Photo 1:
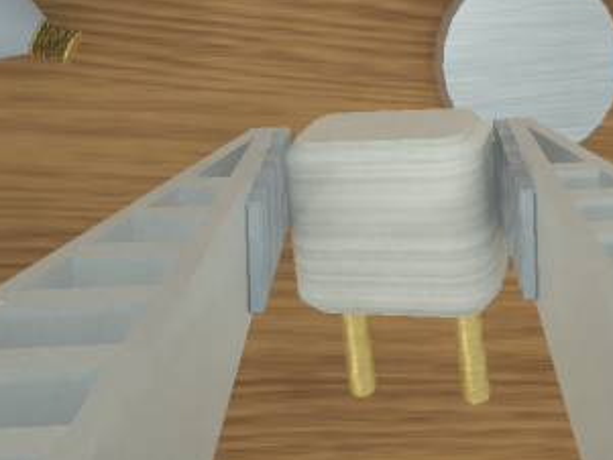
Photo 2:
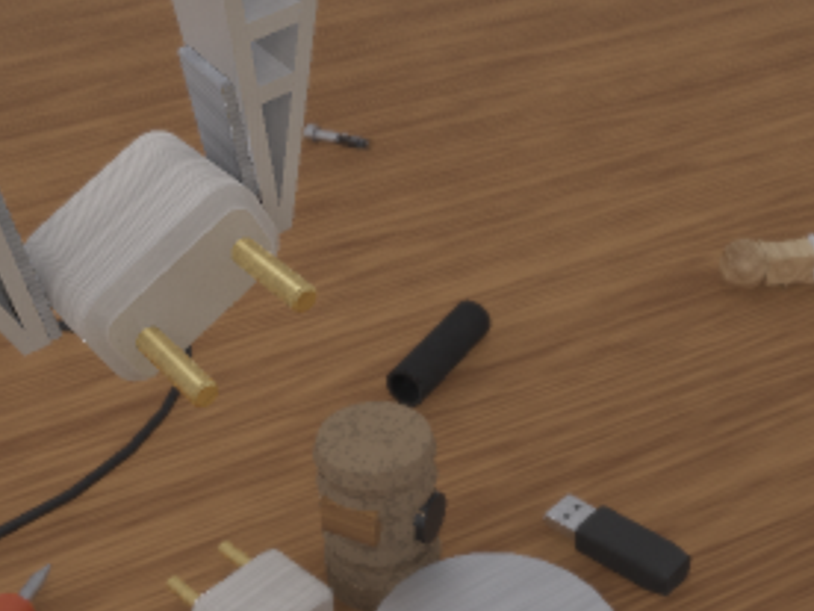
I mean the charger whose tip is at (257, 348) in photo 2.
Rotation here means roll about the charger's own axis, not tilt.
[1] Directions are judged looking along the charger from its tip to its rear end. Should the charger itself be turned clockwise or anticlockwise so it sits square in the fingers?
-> clockwise

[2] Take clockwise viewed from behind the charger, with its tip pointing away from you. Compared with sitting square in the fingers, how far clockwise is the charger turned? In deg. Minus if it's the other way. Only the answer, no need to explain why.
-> 18

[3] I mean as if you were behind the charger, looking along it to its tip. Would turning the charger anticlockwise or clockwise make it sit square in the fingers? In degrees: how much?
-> anticlockwise, 18°

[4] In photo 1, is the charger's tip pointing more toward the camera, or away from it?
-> away
